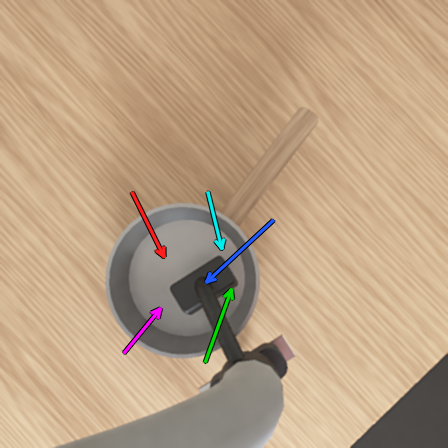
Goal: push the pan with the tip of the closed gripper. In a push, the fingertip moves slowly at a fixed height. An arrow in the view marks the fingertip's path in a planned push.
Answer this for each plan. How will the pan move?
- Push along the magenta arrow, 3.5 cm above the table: It slides along with almost no turn.
